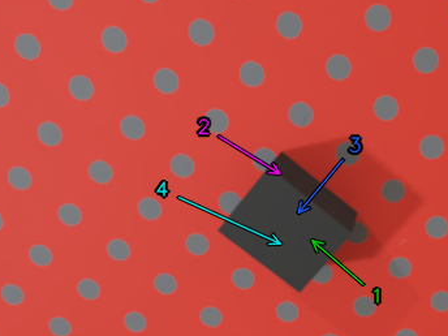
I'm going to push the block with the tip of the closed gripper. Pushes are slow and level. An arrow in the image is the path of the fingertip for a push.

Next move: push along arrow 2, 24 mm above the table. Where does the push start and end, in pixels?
From (218, 136) to (279, 173)

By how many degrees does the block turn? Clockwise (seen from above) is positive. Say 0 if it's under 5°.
17
